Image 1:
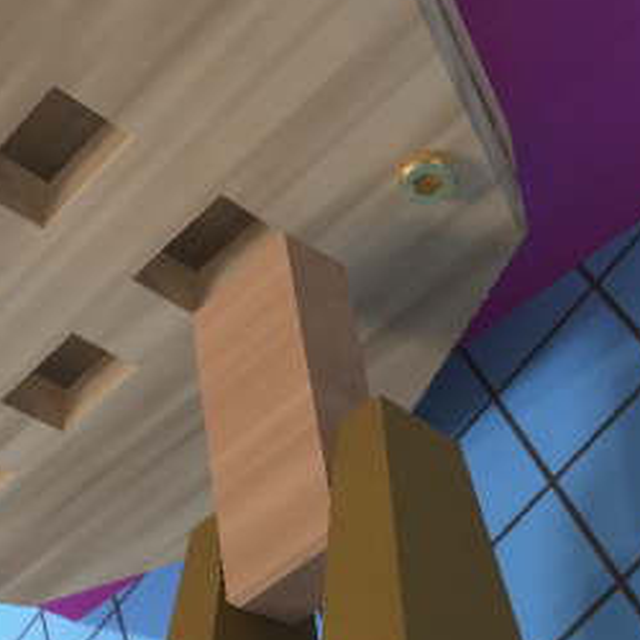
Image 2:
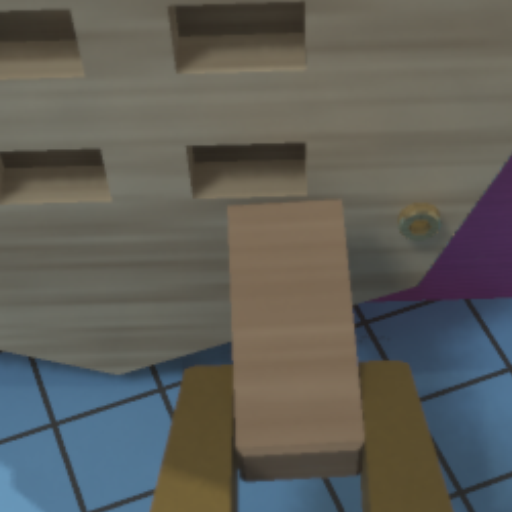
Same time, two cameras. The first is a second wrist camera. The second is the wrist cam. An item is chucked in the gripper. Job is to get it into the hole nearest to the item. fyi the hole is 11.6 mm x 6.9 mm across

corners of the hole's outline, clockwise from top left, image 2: (185, 145), (306, 142), (307, 195), (192, 198)
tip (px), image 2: (285, 219)
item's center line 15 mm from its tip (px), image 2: (293, 347)
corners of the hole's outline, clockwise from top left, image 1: (130, 278), (221, 193), (288, 237), (196, 317)
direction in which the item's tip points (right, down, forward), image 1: [-0.14, -0.86, 0.50]
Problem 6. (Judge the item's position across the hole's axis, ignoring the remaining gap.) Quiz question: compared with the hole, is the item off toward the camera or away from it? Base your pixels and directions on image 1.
Toward it
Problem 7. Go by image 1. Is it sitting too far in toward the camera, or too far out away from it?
Too far in toward the camera
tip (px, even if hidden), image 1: (266, 285)
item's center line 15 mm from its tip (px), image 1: (291, 439)
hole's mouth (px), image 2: (248, 171)
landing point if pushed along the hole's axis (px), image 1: (265, 251)
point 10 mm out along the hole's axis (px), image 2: (247, 245)
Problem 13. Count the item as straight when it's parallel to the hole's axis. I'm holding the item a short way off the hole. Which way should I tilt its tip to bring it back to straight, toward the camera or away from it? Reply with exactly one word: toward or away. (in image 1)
away
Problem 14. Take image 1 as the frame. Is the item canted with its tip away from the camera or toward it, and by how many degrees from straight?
Tip toward the camera, 2°
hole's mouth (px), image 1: (208, 258)
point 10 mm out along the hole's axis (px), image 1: (208, 352)
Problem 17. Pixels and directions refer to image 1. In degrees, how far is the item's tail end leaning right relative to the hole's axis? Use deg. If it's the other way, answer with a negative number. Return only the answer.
6
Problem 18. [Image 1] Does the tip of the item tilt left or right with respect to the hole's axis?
left
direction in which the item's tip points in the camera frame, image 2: [-0.05, -0.90, 0.44]
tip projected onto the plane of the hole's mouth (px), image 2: (284, 192)
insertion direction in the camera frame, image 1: [-0.04, -0.84, 0.54]
